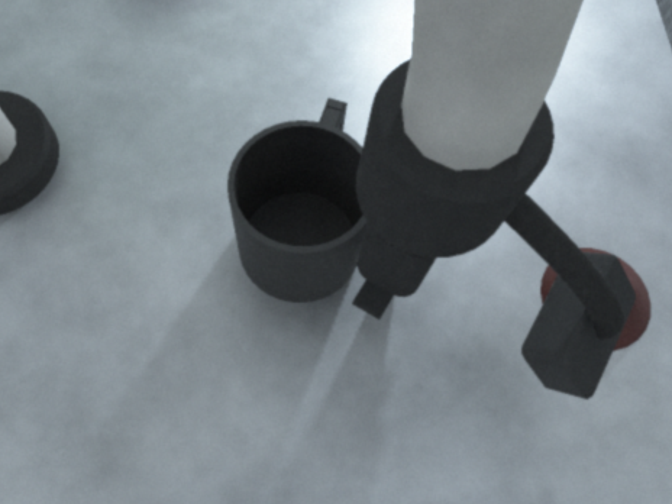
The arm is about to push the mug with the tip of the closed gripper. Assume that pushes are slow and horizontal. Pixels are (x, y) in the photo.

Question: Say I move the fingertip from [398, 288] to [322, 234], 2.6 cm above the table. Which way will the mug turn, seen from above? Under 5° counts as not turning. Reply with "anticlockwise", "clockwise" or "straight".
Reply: straight
